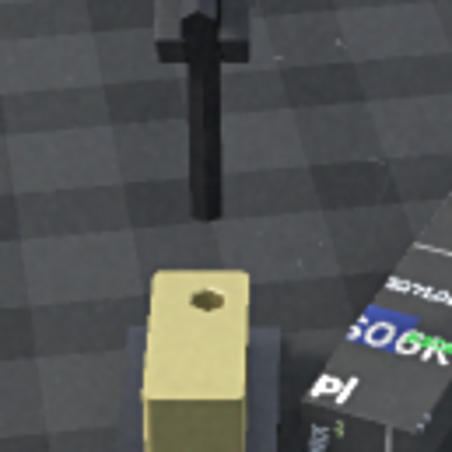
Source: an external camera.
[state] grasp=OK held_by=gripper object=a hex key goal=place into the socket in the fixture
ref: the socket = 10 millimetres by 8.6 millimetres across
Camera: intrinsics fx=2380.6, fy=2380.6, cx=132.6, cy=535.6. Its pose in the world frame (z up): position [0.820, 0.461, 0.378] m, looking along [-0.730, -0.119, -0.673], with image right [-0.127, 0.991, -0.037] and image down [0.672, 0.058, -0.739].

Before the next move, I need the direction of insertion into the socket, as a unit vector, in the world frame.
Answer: [0.00, 0.00, -1.00]
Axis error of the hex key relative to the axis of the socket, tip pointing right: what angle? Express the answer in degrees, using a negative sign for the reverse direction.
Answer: 0
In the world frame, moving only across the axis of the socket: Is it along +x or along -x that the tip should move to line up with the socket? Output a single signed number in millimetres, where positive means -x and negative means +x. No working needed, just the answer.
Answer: 0.1
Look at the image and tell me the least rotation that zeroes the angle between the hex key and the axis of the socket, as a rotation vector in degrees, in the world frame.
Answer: [0, 0, 0]
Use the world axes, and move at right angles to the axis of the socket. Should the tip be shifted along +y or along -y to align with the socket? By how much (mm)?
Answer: 0.0 mm
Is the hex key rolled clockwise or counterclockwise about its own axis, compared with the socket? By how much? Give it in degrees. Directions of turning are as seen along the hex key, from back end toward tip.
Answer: Can't tell exactly from this view: probably between 4° clockwise and 35° counterclockwise. I'd look again from closer, or from another side.
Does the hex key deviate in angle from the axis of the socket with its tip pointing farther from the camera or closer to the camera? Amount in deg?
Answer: 0°
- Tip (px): (206, 214)
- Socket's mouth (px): (208, 298)
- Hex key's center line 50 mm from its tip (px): (203, 50)
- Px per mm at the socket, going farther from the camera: 2.2
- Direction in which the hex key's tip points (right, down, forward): [0.04, 0.74, 0.67]
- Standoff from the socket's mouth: 28.3 mm
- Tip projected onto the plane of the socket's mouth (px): (208, 299)
